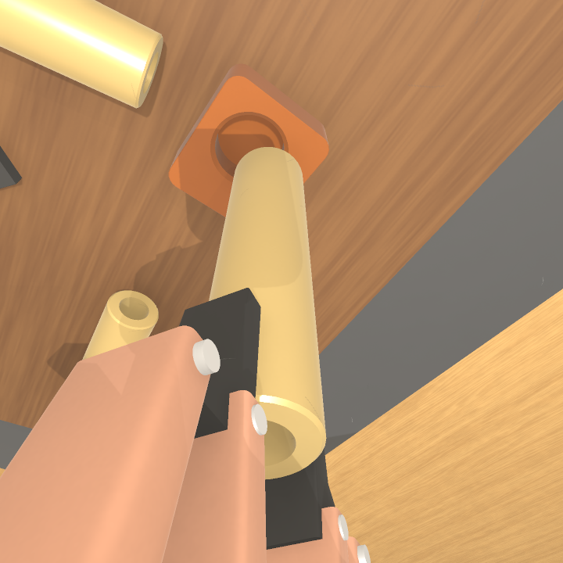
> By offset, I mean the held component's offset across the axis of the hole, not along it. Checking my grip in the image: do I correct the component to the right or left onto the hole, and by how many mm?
Left, 8.7 mm

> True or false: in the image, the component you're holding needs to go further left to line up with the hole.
True

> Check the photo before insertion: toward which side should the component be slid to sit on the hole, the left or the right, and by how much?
The left, 8.7 mm

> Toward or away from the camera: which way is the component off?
Away from the camera

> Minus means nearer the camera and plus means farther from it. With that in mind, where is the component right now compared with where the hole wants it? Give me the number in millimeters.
+8.1 mm
